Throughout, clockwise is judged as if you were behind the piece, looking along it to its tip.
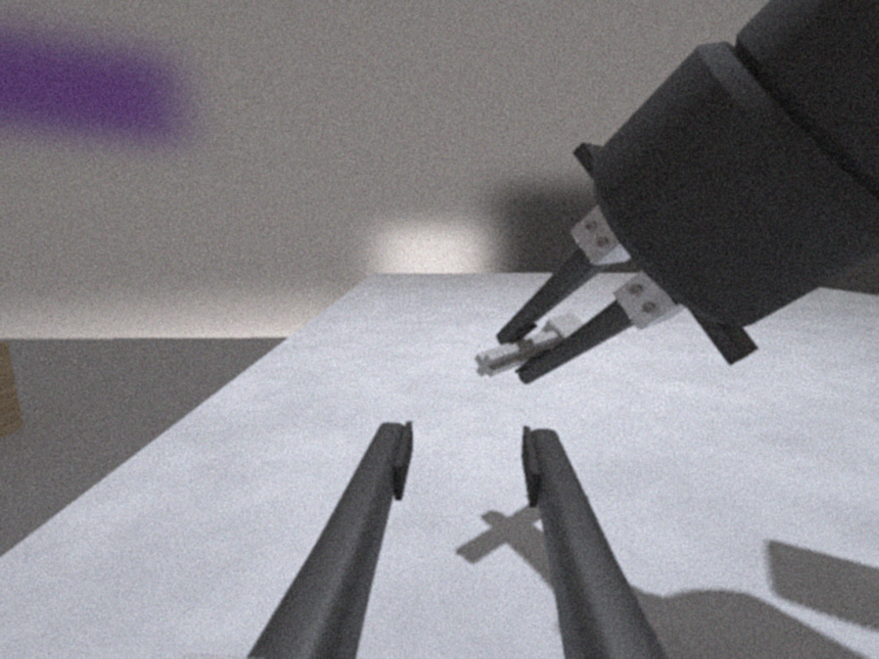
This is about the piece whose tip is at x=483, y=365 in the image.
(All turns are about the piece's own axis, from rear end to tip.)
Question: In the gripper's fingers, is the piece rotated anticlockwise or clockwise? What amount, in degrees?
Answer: 15 degrees clockwise
